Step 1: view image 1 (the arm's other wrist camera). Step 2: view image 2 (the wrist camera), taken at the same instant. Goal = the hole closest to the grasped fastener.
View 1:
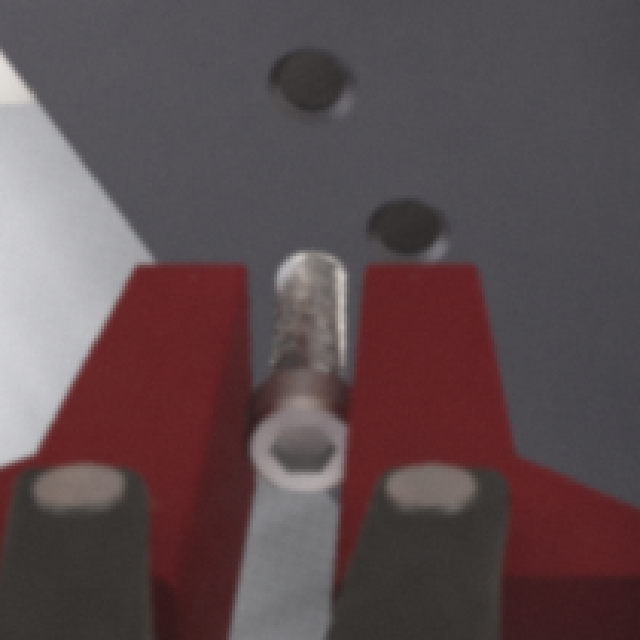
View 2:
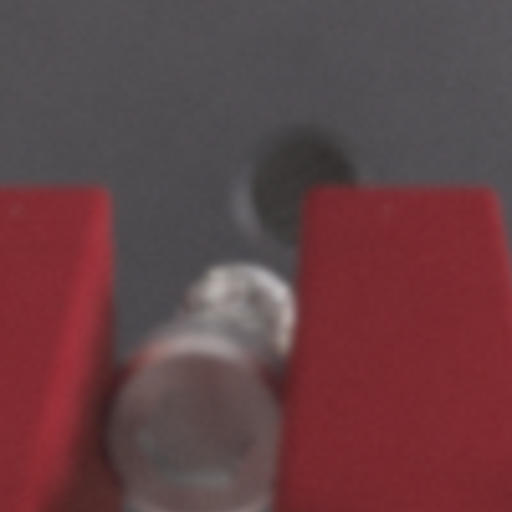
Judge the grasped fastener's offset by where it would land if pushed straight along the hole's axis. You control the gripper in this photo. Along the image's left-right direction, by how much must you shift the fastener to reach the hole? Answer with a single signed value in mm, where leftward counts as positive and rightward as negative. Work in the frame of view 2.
-1.6 mm
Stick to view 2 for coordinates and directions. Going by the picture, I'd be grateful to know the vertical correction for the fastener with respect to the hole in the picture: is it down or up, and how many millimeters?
Up, 1.1 mm
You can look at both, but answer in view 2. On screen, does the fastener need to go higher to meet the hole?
Yes
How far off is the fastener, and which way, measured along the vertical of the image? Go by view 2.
1.1 mm toward the bottom
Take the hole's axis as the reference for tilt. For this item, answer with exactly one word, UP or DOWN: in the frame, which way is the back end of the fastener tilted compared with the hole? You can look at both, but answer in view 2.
DOWN
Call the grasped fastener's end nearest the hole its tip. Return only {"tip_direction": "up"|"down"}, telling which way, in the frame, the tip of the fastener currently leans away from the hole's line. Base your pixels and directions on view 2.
{"tip_direction": "up"}
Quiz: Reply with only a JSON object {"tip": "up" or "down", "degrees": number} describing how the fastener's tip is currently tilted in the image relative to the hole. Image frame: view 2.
{"tip": "up", "degrees": 2.5}
